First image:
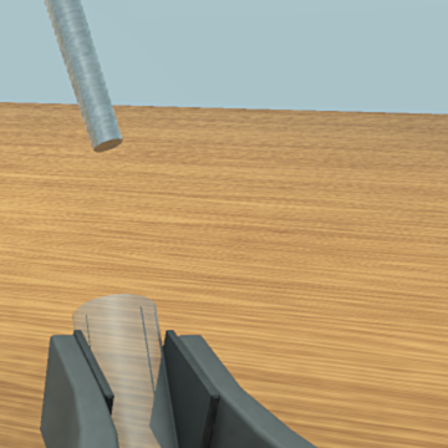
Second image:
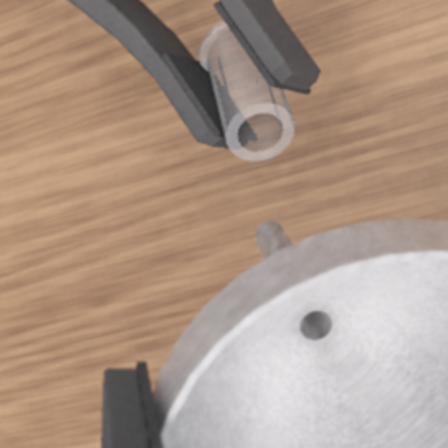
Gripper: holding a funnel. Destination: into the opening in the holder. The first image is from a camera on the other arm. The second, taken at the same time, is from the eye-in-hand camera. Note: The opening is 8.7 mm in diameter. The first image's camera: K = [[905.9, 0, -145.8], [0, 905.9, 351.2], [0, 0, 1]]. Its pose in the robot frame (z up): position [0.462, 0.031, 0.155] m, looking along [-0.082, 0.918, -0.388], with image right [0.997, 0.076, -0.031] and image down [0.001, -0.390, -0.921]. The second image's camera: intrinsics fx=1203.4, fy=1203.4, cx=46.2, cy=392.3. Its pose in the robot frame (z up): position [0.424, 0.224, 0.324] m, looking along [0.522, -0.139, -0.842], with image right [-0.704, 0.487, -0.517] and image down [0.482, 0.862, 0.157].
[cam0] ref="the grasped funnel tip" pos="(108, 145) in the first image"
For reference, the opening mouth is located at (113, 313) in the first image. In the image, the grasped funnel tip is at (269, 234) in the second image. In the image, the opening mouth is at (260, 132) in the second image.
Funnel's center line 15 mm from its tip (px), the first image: (83, 67)
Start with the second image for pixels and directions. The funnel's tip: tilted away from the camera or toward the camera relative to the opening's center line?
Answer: Away
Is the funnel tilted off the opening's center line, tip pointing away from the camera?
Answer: Yes
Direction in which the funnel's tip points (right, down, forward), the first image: [0.24, 0.95, -0.19]
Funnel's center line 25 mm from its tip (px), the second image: (298, 290)
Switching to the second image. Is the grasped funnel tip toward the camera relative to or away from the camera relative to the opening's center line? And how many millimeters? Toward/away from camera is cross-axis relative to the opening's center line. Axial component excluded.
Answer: 1 mm toward
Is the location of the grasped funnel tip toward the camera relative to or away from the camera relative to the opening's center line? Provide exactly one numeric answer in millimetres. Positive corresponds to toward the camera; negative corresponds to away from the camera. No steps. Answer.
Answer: 1
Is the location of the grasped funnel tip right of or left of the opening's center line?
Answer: Left
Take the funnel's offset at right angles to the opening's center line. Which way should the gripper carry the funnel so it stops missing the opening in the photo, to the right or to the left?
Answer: It should carry it to the right.
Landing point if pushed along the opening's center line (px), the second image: (242, 132)
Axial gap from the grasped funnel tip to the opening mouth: 31 mm
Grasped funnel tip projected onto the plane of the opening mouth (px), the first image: (131, 305)
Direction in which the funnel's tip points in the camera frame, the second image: [-0.01, -0.46, 0.89]
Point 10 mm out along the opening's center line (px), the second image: (268, 163)
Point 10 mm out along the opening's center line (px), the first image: (106, 258)
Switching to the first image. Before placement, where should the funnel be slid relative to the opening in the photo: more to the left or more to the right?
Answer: It should be slid more to the left.
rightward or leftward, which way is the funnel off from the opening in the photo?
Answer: rightward
